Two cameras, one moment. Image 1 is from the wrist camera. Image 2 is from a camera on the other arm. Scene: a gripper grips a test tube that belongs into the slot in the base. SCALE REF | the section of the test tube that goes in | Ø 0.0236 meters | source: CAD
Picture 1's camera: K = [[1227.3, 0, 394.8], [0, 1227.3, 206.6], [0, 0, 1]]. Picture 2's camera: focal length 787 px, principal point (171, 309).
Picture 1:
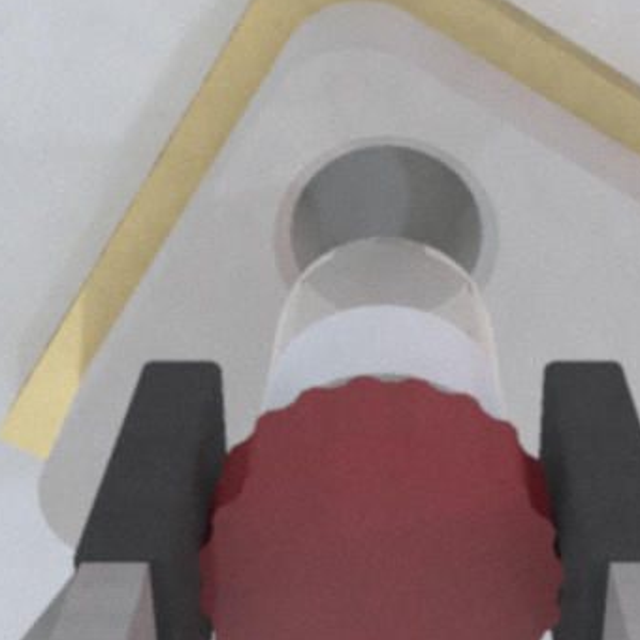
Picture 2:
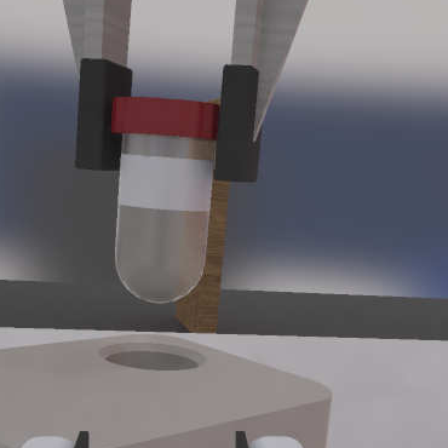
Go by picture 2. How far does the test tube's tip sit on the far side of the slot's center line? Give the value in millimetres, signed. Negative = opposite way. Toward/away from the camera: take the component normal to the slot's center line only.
0
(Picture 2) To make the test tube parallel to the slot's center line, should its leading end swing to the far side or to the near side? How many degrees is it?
0°
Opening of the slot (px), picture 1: (386, 242)
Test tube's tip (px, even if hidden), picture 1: (385, 294)
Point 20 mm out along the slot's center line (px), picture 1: (385, 316)
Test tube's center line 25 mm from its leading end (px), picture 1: (383, 411)
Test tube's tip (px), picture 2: (156, 301)
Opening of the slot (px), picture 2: (152, 355)
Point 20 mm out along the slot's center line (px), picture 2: (158, 281)
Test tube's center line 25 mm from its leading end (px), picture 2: (164, 205)
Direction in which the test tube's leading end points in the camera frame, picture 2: [-0.08, 0.98, 0.19]
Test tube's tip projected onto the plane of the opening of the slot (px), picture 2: (152, 355)
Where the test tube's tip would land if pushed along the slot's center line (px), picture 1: (386, 242)
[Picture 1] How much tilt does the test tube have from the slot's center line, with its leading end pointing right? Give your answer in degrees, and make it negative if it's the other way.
0
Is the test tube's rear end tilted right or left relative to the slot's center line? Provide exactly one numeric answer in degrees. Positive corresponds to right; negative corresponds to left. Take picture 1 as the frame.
0
